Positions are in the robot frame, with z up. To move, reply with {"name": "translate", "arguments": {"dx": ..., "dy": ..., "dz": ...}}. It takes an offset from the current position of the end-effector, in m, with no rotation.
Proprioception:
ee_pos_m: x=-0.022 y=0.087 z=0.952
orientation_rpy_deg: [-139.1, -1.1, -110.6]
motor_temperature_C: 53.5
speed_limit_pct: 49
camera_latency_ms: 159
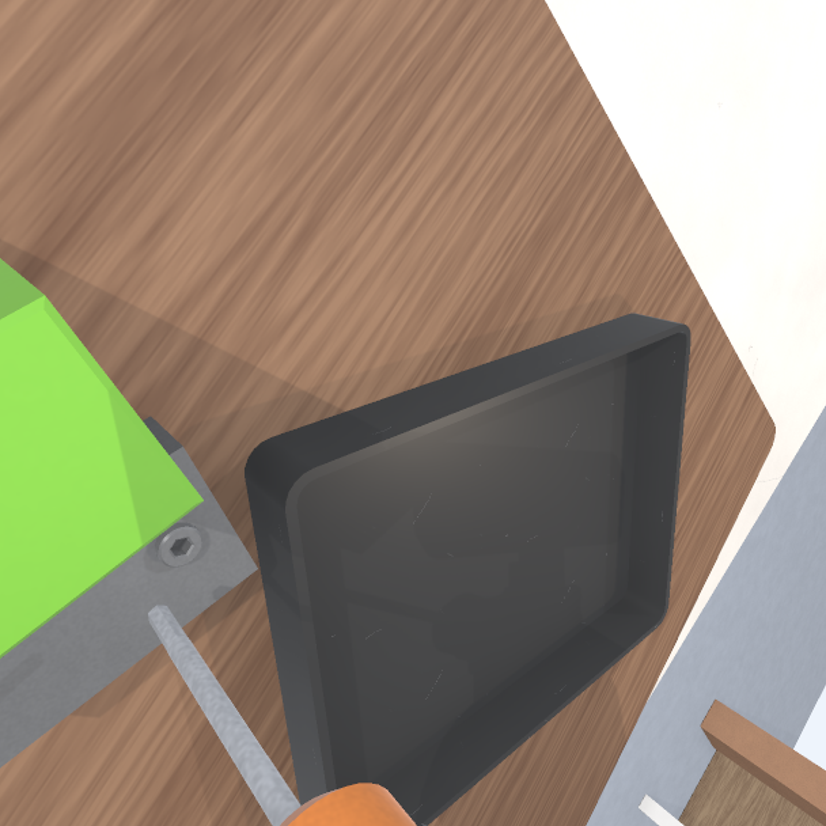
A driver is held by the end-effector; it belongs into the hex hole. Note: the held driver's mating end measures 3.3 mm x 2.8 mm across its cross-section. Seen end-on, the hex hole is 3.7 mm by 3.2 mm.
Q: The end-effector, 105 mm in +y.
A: {"name": "translate", "arguments": {"dx": 0.000, "dy": 0.105, "dz": 0.000}}
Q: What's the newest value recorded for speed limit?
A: 49%
